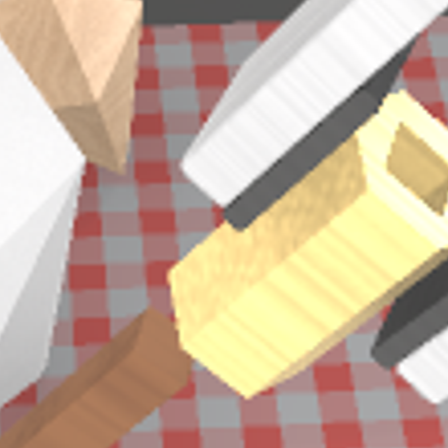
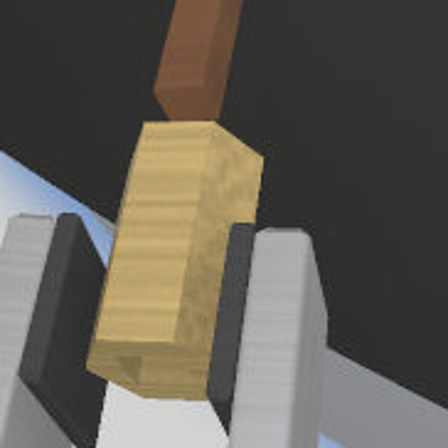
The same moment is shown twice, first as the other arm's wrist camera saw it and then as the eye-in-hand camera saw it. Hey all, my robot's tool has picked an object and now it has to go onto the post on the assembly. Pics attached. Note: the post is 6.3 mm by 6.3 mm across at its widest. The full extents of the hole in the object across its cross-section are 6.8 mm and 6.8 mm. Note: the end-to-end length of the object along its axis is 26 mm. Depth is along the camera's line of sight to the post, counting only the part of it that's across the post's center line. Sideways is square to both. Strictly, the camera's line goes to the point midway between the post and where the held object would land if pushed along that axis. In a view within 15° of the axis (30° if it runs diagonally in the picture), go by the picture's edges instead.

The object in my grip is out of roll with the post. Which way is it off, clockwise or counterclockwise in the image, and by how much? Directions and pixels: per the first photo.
Clockwise, by 4°.
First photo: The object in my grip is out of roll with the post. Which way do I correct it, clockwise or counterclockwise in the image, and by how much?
Counterclockwise, by 4°.
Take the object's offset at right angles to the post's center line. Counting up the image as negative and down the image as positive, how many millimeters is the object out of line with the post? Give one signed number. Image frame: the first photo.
+2.4 mm
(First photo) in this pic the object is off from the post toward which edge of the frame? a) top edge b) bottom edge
b
